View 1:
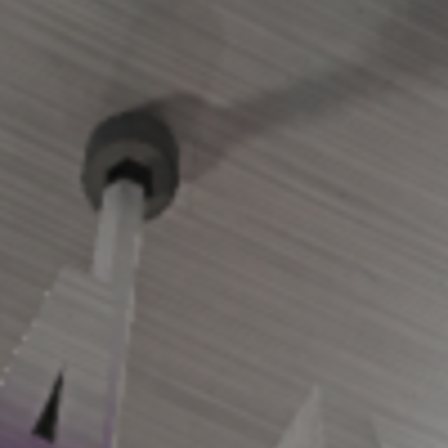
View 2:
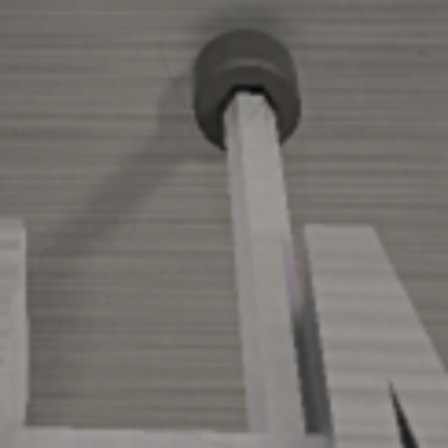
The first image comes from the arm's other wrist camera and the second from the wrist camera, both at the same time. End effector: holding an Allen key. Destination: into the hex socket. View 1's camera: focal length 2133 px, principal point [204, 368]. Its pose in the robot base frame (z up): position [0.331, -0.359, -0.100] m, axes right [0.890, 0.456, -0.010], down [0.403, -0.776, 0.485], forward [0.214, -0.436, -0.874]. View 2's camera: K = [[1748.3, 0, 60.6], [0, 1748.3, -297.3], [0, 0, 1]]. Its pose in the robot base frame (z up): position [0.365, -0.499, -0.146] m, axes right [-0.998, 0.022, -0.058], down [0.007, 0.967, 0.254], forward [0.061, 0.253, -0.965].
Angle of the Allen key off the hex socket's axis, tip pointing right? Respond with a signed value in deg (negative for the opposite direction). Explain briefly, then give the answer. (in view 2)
Tip at [249, 113]
30 mm back along its center line: [272, 327]
If it were straight, that would be at [271, 345]
The difference has a component of 2.7 px right
At about 16.22 px/mm, that's 2.7 / 16.22 = 0.2 mm
Its rear end leans asin(0.2 / 30) = 0° that way
So: 0

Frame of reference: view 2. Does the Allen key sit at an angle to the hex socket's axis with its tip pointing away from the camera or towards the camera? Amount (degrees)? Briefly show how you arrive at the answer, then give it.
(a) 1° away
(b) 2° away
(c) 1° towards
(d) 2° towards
If it were straight, the Allen key would be seen about 28° from end-on
It's seen about 26° from end-on
Its rear end leans 28 - 26 = 2° towards the camera, so its tip points away from the camera
So: b
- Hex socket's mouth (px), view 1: [129, 181]
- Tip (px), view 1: [125, 197]
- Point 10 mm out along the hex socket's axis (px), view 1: [125, 230]
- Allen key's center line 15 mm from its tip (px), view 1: [113, 279]
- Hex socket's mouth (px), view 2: [247, 110]
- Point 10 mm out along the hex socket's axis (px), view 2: [253, 174]
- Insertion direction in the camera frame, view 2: [0.06, -0.25, 0.97]
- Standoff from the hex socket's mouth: 1.9 mm
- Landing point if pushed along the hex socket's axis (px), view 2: [247, 101]
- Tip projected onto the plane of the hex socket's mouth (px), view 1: [126, 188]
